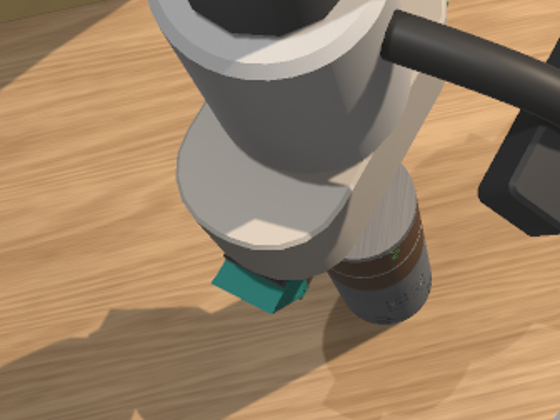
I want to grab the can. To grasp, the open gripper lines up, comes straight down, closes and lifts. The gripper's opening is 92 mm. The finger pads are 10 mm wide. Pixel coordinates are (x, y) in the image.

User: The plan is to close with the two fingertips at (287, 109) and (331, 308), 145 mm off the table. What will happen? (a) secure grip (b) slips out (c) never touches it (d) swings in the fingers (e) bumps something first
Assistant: c
